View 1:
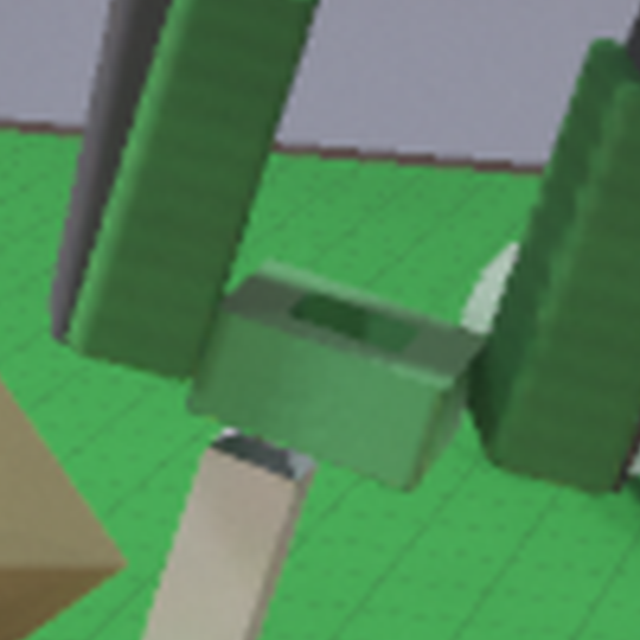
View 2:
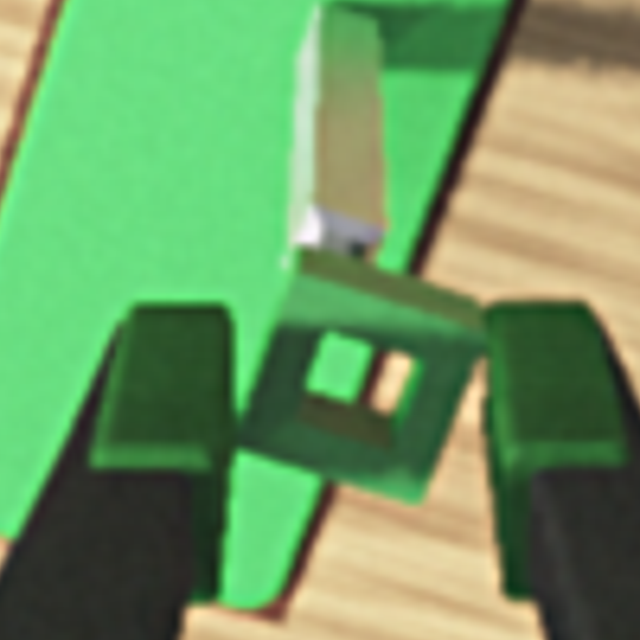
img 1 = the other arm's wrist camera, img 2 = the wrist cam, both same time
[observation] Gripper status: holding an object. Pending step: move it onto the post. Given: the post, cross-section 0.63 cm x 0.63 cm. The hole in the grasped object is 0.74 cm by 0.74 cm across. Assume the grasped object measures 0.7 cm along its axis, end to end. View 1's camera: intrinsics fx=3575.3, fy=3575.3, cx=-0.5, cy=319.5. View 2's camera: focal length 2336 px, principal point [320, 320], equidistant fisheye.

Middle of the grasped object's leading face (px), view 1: [322, 424]
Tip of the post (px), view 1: [269, 435]
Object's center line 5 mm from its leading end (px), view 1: [345, 350]
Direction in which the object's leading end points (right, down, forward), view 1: [-0.26, 0.92, 0.29]
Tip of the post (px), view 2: [336, 259]
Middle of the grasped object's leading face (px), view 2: [360, 355]
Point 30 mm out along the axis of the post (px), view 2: [335, 431]
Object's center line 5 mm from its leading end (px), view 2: [359, 382]
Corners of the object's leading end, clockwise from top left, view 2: [297, 237], [487, 298], [421, 469], [236, 411]
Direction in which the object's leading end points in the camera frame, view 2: [0.03, -0.38, 0.93]
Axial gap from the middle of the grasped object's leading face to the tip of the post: 3.8 mm
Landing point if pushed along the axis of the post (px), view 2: [360, 336]
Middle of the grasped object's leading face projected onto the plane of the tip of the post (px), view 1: [303, 478]
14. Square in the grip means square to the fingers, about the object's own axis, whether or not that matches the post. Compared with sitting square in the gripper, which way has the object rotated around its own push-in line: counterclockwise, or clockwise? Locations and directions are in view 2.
It has rotated clockwise, by 19 degrees.
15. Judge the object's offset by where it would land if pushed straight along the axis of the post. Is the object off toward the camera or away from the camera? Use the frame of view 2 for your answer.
away from the camera
